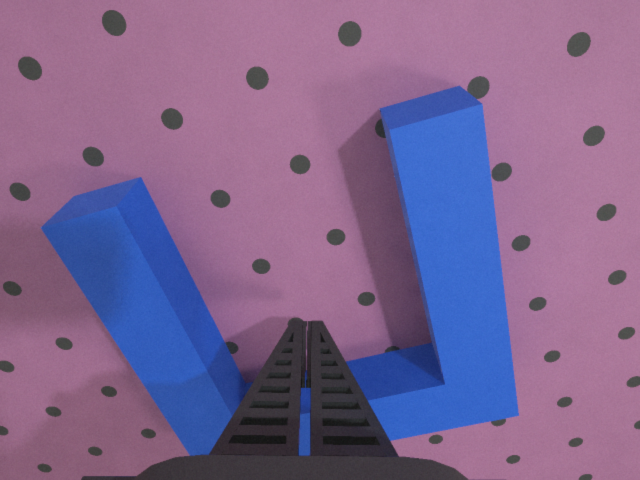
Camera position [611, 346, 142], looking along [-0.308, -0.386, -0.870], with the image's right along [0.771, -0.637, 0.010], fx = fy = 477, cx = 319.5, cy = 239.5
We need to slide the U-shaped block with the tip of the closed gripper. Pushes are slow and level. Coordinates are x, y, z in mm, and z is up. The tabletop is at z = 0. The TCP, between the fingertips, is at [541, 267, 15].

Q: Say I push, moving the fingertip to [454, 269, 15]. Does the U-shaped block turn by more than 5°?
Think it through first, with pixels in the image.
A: The push goes from [307, 325] to [134, 432].
In the image, it goes mostly left.
The center of mass is at [320, 337]. Projected to the push's height, it's at [320, 345].
The push's line passes above the center of mass.
Pushing left, above the center of mass, turns it counterclockwise.
Answer: Yes

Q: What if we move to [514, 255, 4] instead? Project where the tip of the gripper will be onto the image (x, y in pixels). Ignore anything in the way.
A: [275, 359]
